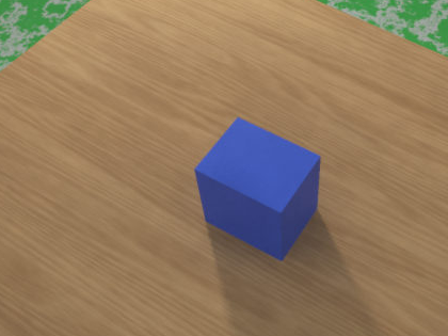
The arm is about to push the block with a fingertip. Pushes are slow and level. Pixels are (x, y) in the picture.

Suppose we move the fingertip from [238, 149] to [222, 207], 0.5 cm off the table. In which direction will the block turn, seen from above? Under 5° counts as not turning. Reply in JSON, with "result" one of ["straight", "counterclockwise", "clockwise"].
{"result": "counterclockwise"}

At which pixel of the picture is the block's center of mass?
[260, 190]

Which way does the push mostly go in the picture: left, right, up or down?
down
